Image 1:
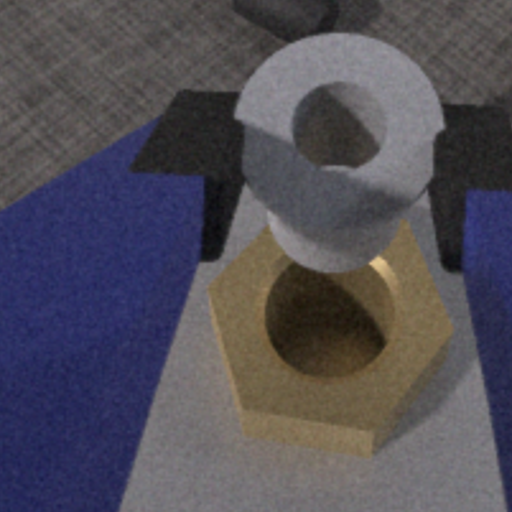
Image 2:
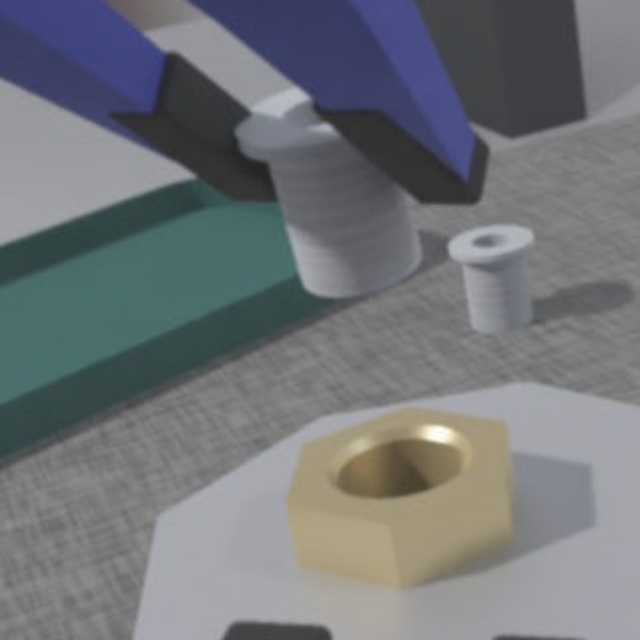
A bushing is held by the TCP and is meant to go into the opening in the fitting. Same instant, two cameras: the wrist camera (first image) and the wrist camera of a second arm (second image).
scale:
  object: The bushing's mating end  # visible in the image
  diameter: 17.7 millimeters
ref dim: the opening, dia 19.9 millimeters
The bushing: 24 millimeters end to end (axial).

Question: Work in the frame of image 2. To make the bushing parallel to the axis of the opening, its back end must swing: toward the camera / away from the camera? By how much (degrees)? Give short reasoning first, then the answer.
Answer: If it were straight, the bushing would be seen about 70° from end-on
It's seen about 64° from end-on
Its back end leans 70 - 64 = 6° toward the camera, so its lower end points away from the camera
Answer: away, 6 degrees
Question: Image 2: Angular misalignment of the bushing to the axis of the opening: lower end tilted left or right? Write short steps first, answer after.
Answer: Lower end at (362, 266)
20 mm back along its center line: (328, 139)
If it were straight, that would be at (338, 132)
The difference has a component of 10.3 px left
At about 7.26 px/mm, that's 10.3 / 7.26 = 1.4 mm
Its back end leans asin(1.4 / 20) = 4° that way, so its lower end points right
Answer: right
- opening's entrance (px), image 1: (330, 308)
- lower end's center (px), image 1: (335, 204)
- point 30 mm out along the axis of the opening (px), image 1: (336, 211)
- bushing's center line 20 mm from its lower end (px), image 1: (338, 141)
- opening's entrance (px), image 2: (399, 461)
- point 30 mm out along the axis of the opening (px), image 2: (367, 280)
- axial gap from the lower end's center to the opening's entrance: 32.4 mm
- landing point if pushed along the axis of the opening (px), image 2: (397, 461)
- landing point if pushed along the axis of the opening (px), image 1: (328, 310)
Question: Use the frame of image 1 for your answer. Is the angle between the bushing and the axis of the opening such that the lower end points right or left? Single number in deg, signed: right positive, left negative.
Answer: 0
